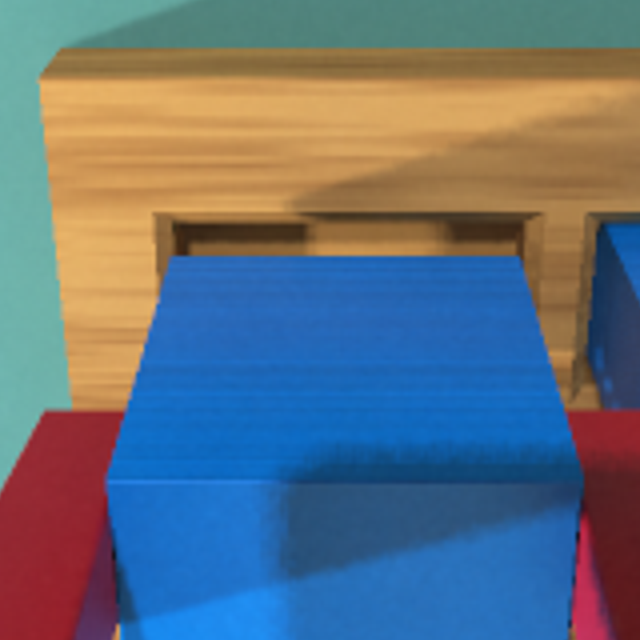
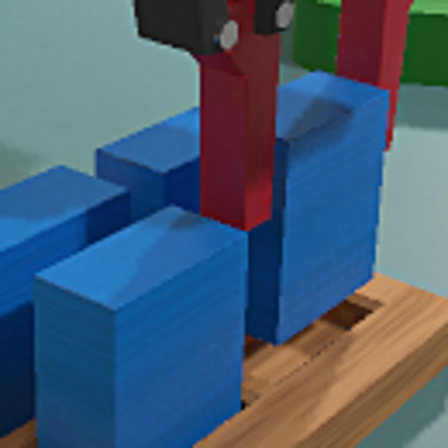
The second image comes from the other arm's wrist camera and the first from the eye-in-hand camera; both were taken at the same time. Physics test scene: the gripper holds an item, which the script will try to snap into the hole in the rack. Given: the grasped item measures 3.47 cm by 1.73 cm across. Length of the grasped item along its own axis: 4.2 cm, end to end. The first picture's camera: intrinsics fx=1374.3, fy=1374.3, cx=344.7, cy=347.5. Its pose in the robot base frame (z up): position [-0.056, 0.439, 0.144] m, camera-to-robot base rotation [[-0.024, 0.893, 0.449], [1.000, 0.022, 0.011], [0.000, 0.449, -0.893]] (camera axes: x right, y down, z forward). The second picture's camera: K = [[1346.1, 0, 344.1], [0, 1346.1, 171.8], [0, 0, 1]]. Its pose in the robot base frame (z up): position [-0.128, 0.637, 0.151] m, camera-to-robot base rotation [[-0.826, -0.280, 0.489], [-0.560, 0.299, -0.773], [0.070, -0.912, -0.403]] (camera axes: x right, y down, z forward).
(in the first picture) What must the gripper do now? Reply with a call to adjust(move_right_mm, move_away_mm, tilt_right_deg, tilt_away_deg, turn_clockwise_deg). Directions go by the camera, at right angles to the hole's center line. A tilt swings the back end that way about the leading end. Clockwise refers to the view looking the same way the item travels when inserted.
adjust(0.4, 0.5, 0, 0, 0)
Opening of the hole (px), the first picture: (349, 313)
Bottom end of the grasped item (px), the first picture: (345, 332)
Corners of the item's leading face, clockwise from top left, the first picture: (171, 254), (519, 254), (509, 406), (180, 406)
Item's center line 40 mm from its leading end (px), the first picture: (345, 562)
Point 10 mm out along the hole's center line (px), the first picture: (349, 355)
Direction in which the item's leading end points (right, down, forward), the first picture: [0.00, -0.45, 0.89]
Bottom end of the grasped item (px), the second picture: (291, 298)
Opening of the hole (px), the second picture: (286, 323)
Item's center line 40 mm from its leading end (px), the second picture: (303, 113)
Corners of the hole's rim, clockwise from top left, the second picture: (191, 344), (298, 275), (375, 304), (273, 378)
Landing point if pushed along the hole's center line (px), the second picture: (290, 323)
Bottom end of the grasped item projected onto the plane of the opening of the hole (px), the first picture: (345, 308)
